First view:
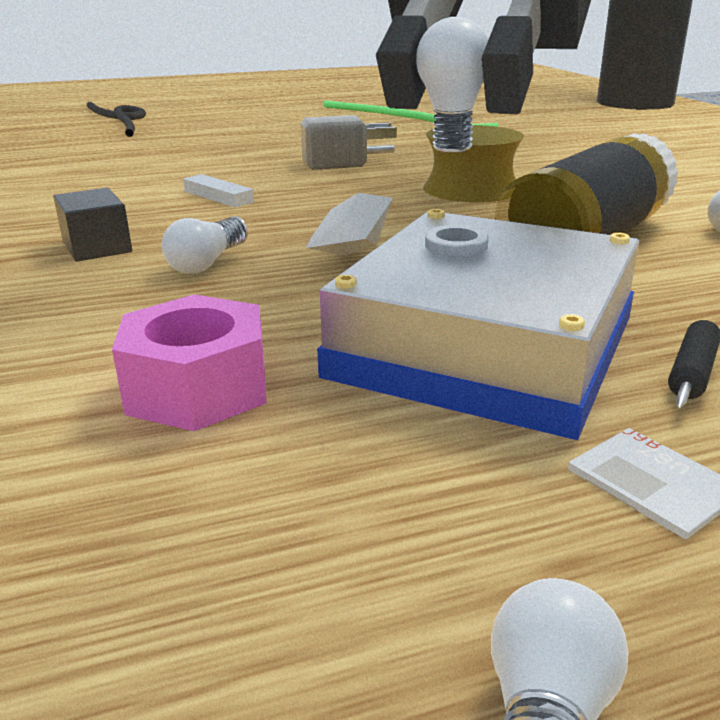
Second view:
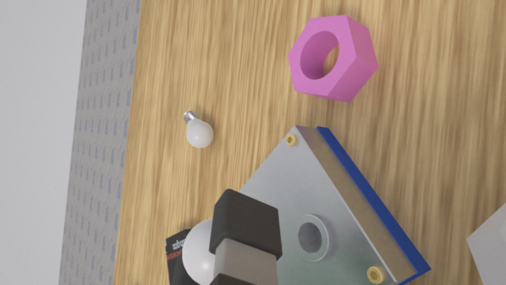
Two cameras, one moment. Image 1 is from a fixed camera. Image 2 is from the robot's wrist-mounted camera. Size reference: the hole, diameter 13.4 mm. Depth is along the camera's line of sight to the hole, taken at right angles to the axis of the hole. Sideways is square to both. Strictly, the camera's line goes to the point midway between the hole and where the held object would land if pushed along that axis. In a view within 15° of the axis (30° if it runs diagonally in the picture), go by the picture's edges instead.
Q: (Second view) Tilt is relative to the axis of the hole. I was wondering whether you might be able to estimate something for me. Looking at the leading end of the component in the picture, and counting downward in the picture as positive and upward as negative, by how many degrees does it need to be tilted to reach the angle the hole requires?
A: -3°

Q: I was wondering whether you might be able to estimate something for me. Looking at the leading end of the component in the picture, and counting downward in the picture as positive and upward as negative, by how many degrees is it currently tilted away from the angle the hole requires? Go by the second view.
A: +3°

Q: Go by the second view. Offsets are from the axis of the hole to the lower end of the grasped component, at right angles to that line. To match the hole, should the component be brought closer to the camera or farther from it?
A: Farther
